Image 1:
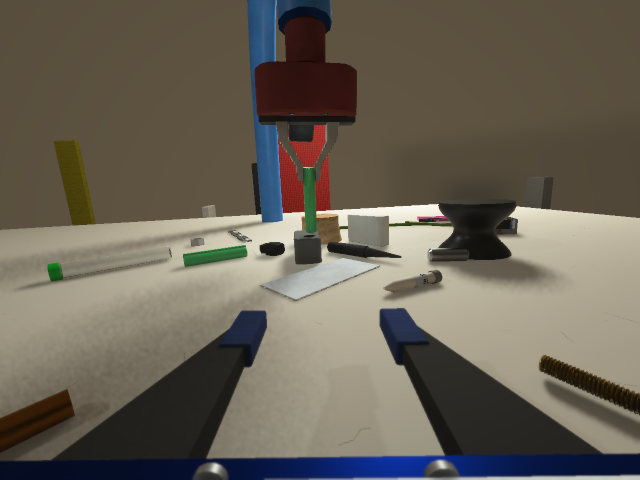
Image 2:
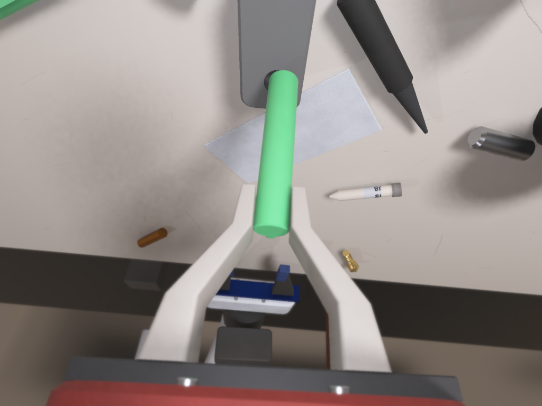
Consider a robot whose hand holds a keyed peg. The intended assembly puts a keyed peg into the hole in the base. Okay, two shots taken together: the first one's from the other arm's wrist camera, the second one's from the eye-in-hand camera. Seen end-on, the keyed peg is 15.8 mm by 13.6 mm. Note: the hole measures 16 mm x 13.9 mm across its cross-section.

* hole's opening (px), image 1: [309, 236]
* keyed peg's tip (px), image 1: [311, 231]
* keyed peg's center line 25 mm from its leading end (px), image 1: [310, 211]
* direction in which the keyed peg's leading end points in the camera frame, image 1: [0.03, 0.93, 0.36]
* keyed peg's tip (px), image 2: [283, 80]
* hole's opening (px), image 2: [278, 82]
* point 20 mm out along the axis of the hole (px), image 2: [275, 109]
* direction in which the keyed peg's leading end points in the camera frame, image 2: [0.08, -0.91, 0.41]
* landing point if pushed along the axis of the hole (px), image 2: [284, 74]
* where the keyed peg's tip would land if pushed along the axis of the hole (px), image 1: [311, 235]
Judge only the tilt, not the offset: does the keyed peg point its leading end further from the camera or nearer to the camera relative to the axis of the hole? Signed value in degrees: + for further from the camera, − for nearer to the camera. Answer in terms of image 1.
9.9
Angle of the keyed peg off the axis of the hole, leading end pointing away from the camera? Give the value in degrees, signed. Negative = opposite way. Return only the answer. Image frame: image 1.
9.9
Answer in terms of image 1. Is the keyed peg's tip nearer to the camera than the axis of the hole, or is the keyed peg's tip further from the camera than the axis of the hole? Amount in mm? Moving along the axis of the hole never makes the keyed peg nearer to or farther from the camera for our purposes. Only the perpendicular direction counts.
further, 4.8 mm
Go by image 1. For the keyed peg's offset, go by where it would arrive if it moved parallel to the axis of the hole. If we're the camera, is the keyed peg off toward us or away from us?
away from us
